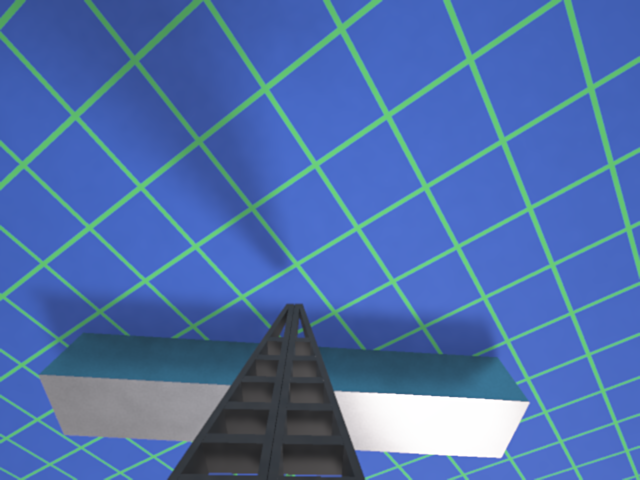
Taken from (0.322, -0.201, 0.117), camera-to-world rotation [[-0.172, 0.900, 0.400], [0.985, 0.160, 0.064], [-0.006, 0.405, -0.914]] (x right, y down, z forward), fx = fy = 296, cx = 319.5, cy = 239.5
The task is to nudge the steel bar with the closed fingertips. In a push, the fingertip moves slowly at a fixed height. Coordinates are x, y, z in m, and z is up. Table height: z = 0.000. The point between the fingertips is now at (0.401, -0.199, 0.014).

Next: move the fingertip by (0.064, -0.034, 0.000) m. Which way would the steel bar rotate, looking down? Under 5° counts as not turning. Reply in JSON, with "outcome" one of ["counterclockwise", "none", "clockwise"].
{"outcome": "counterclockwise"}

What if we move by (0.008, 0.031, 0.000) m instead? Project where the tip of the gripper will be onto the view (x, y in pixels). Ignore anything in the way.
(360, 333)

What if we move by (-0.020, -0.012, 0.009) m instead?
(268, 274)

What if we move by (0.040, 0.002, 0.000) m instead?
(288, 375)
